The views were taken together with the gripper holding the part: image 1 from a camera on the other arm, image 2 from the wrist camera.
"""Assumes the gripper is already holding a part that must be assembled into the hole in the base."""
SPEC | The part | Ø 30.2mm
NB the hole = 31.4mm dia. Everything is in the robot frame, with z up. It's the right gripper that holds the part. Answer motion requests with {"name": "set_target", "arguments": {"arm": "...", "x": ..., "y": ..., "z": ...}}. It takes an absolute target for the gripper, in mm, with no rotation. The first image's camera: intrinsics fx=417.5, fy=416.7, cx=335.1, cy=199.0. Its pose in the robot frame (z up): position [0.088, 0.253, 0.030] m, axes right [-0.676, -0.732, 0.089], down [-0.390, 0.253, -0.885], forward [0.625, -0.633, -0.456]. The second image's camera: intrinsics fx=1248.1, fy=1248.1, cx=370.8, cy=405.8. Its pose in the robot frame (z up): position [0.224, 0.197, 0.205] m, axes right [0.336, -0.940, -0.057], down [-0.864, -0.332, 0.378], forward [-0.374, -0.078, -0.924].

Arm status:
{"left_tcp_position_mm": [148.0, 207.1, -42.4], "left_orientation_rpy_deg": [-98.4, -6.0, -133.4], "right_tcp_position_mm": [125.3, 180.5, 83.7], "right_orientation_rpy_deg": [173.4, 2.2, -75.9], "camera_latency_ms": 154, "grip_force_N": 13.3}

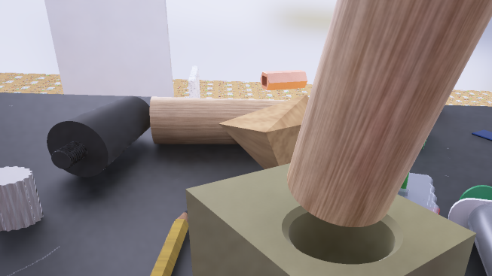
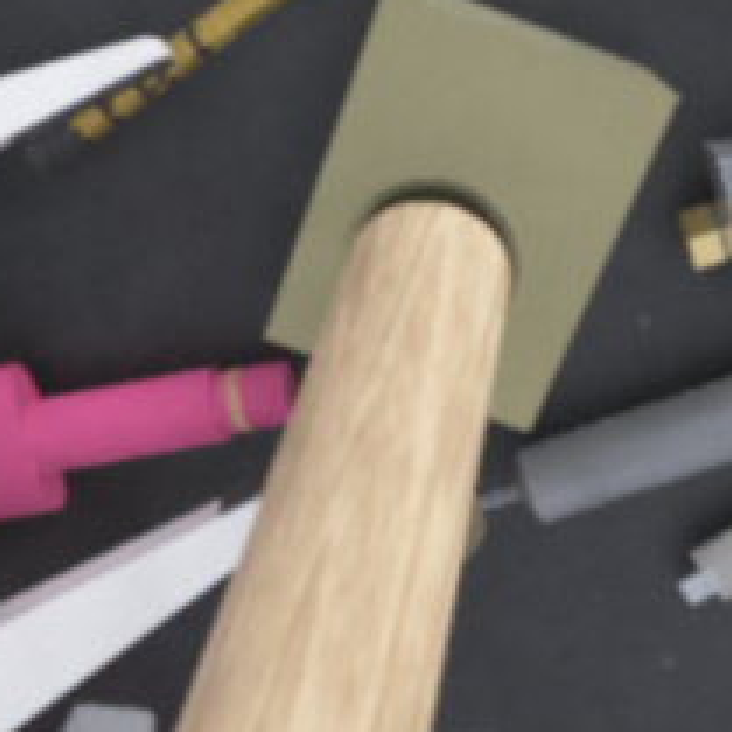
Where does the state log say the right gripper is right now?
[125.3, 180.5, 83.7]
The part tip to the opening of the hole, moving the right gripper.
{"name": "set_target", "arguments": {"arm": "right", "x": 122.9, "y": 180.0, "z": 71.3}}
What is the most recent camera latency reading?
154 ms
